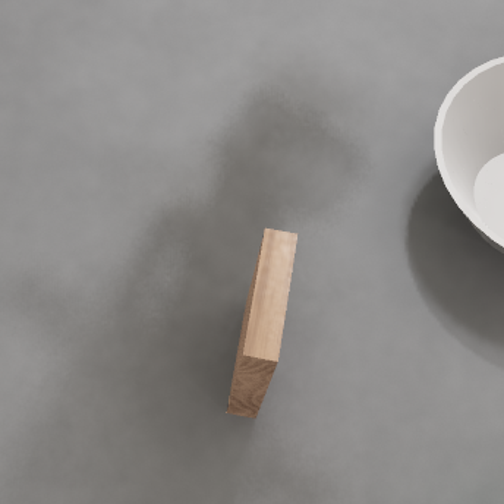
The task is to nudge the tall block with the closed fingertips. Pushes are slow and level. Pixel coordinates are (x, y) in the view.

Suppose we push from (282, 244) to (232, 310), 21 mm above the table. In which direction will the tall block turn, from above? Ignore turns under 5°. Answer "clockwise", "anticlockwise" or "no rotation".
anticlockwise
